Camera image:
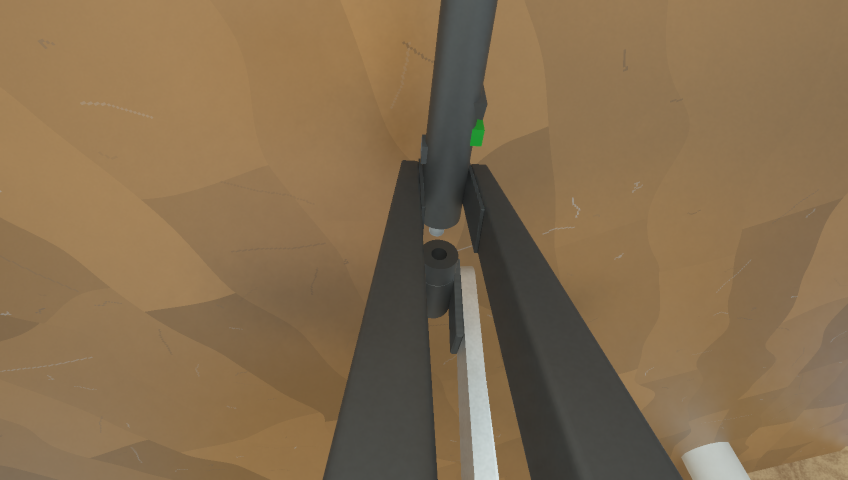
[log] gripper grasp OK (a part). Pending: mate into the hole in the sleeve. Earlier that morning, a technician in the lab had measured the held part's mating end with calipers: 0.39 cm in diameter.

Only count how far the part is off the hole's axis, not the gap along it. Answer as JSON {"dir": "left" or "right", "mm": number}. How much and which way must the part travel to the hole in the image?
{"dir": "right", "mm": 1.5}

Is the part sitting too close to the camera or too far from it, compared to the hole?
Too far

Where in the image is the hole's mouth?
(439, 254)

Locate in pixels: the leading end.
(436, 231)

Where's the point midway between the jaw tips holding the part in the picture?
(442, 179)

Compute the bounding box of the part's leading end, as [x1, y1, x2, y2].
[429, 225, 443, 236]

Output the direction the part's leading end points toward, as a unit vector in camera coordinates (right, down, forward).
[-0.08, 0.67, 0.73]

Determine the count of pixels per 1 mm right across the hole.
3.8

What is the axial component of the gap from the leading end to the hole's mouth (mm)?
5.0 mm

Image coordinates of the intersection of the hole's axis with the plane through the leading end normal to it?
(440, 241)

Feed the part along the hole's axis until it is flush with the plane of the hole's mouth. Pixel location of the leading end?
(434, 243)

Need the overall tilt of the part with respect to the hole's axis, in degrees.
1 deg
